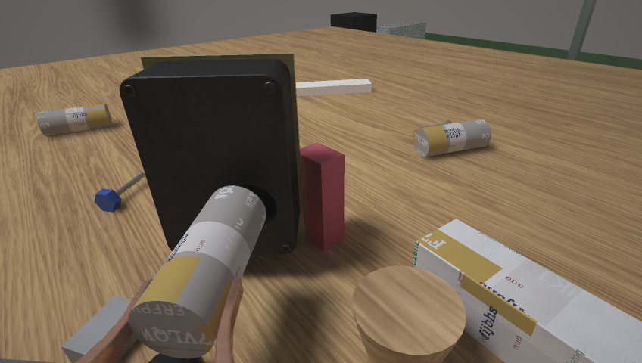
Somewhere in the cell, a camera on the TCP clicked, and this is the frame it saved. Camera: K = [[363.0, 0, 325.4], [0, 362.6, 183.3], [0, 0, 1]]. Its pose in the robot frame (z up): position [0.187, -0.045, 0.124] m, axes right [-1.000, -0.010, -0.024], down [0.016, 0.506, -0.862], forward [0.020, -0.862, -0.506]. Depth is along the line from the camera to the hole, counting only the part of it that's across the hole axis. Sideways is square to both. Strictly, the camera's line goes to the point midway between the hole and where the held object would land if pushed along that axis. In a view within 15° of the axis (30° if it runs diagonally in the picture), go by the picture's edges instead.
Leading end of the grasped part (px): [237, 210]
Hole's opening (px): [249, 208]
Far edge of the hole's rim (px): [242, 228]
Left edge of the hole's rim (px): [223, 199]
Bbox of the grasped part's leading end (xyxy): [209, 185, 266, 233]
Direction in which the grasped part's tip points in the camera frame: [0.10, -0.51, 0.86]
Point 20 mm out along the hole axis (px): [241, 231]
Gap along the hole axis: 12.9 mm
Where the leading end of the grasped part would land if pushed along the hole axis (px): [243, 196]
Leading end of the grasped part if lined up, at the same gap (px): [244, 223]

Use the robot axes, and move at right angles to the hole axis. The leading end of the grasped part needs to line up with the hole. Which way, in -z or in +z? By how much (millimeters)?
7.4 mm -z

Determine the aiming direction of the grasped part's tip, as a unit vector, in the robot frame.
[-0.10, -1.00, 0.00]

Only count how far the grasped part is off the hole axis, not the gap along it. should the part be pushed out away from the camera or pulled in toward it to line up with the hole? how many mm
pushed out away from the camera, 5.9 mm

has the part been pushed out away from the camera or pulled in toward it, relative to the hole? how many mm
pulled in toward the camera, 5.9 mm

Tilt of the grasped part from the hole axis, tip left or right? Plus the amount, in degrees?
5.0 degrees right

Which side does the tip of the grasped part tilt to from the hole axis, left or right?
Right

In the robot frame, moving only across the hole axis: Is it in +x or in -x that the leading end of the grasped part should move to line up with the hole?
-x

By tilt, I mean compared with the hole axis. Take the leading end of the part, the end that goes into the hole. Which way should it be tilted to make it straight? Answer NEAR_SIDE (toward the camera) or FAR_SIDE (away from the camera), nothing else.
FAR_SIDE

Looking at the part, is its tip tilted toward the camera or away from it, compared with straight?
toward
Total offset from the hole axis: 7.8 mm
